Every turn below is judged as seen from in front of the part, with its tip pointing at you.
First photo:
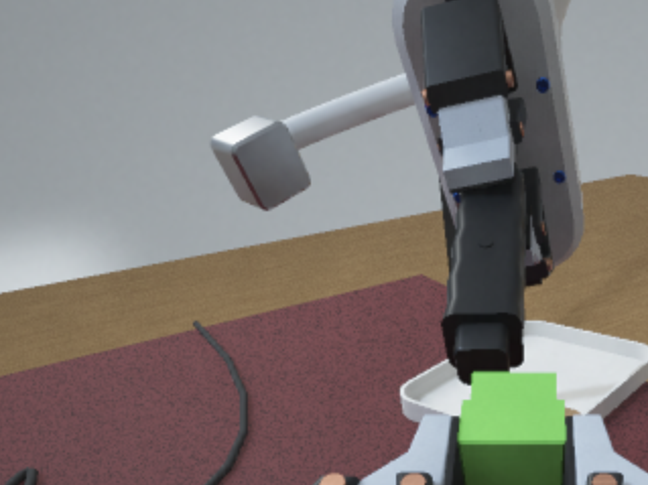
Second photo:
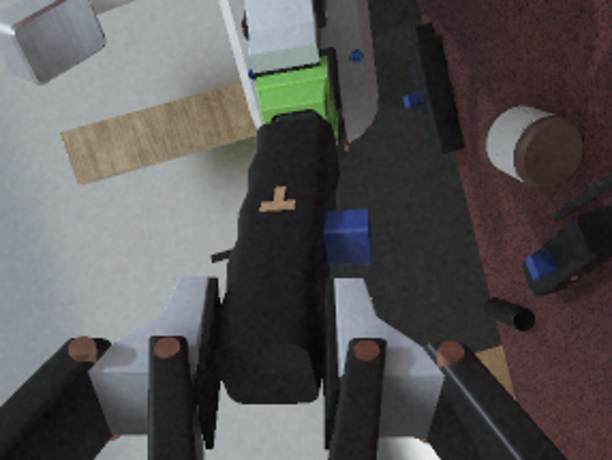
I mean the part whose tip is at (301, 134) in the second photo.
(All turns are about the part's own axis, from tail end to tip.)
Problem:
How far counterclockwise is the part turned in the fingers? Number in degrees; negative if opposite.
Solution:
-10.0
